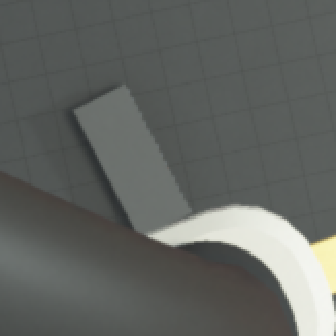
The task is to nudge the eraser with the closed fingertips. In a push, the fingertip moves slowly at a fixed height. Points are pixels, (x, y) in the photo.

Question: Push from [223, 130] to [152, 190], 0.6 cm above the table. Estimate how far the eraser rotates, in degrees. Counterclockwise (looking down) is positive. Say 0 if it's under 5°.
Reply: -30
